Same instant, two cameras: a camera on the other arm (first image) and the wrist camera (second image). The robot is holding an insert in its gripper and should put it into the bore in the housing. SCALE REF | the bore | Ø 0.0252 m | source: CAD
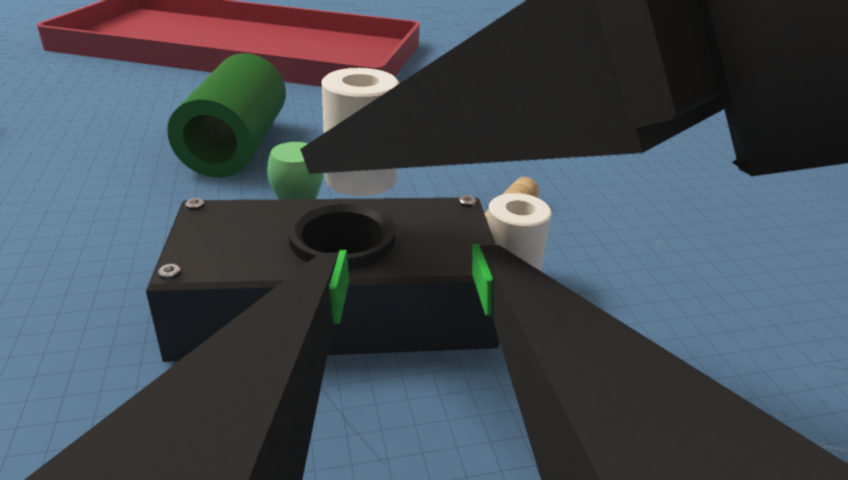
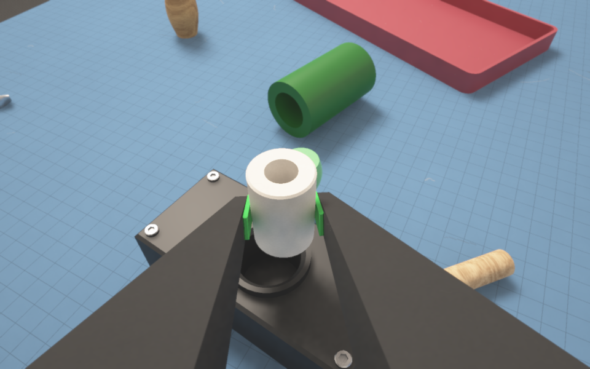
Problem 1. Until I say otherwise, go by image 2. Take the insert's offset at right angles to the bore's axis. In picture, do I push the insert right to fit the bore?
No

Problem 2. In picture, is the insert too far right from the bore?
Yes

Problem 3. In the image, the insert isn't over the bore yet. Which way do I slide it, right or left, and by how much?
Left, 6 mm

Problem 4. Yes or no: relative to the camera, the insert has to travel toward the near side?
No

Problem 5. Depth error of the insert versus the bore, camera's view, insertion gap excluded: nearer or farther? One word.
nearer
